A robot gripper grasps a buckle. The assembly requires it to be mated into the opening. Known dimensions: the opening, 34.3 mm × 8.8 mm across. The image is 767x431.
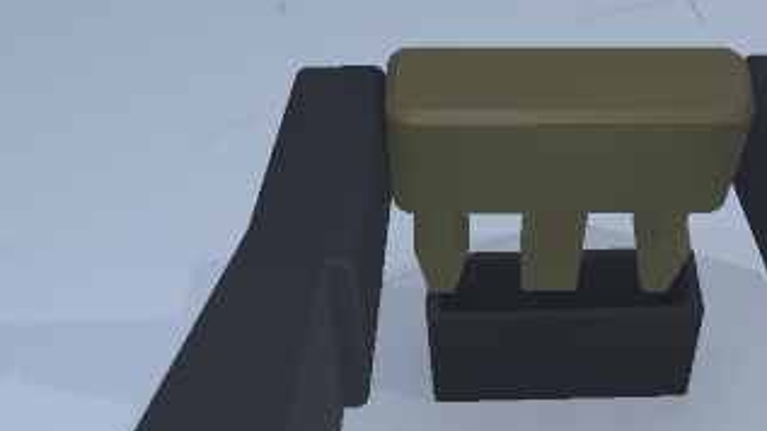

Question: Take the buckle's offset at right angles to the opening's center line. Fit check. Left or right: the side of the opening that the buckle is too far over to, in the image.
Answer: Left

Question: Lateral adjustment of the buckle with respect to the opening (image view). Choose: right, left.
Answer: Right

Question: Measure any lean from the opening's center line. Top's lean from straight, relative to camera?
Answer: 6° toward the camera.

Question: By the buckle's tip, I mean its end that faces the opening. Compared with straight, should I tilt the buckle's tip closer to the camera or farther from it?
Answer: Closer to the camera.

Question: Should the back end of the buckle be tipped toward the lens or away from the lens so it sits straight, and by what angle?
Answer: Away from the lens, 6°

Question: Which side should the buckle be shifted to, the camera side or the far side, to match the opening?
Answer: The far side, 6.7 mm.

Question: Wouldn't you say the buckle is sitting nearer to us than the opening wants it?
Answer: Yes

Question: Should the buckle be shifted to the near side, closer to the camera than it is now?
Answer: No

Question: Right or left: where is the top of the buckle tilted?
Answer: right

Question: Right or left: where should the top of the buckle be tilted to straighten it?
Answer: left

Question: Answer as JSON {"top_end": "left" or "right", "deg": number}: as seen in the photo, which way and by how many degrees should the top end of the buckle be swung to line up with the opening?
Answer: {"top_end": "left", "deg": 3}
